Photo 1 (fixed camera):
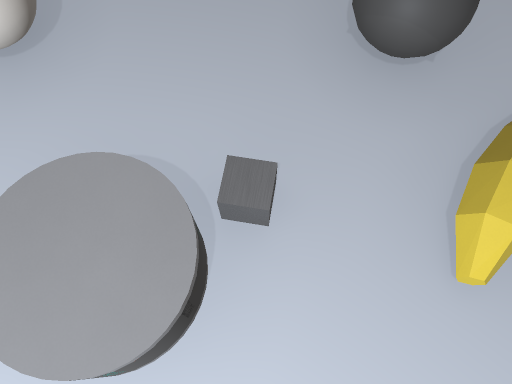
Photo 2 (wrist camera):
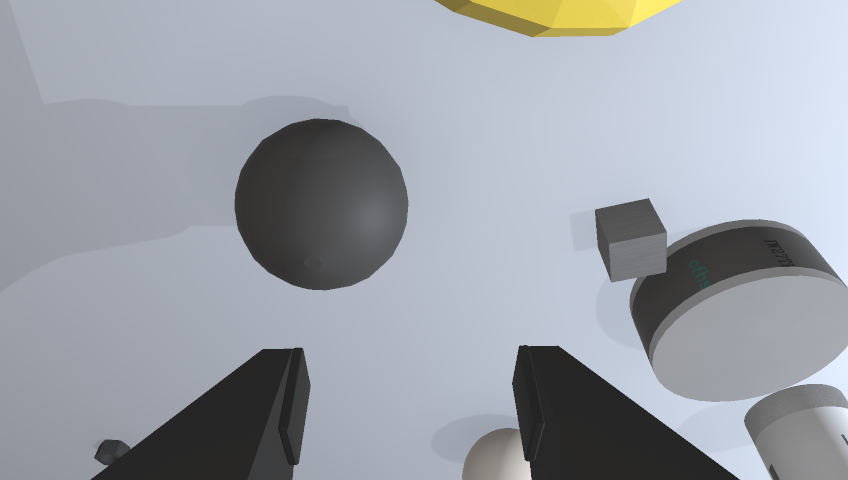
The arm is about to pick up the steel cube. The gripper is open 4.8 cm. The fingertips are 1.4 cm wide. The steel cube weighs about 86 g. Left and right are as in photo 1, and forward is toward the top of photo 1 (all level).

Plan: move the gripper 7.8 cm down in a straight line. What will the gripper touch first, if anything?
The ball
